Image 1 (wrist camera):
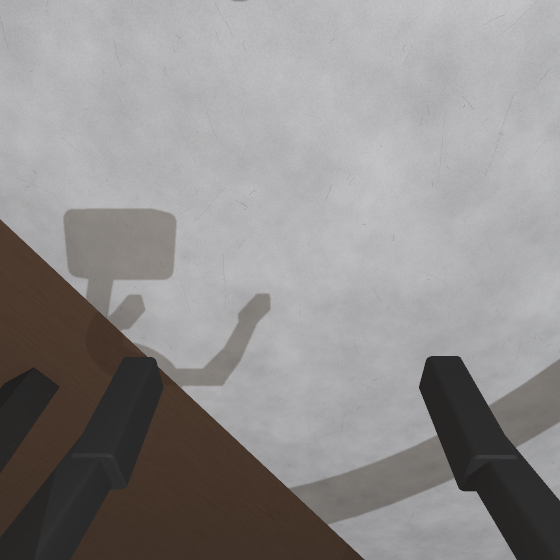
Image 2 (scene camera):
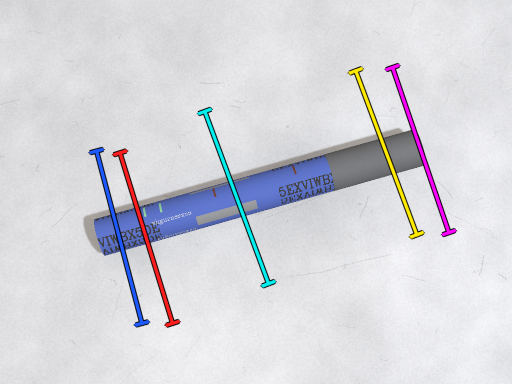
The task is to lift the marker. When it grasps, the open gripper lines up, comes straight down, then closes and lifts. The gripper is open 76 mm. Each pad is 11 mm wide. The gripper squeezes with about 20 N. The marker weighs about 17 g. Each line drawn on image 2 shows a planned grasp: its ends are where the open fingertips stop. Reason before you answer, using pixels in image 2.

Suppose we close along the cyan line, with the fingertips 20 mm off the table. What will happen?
Open fingertips: (204, 111) and (268, 283)
Way in: clear.
Between the pads: nothing. They close 4 mm short of it.
Answer: The fingers miss it, and close on air.
